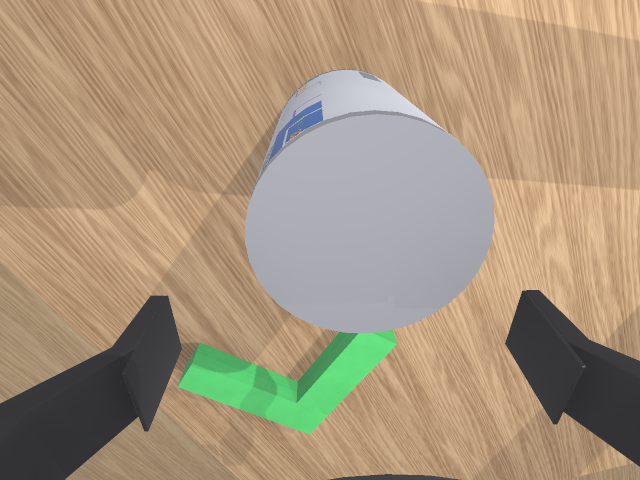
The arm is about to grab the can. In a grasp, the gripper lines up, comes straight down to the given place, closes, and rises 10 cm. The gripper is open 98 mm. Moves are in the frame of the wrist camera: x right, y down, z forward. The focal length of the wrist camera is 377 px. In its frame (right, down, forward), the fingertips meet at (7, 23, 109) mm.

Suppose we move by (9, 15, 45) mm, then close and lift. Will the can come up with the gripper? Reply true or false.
false

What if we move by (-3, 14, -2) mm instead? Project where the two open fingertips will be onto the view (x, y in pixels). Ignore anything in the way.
(162, 374) and (507, 369)

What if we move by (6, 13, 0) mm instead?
(195, 367) and (532, 362)

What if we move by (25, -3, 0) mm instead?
(260, 313) and (597, 308)

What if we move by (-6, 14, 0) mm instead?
(155, 370) and (492, 364)

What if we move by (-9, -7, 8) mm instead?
(156, 293) and (469, 288)
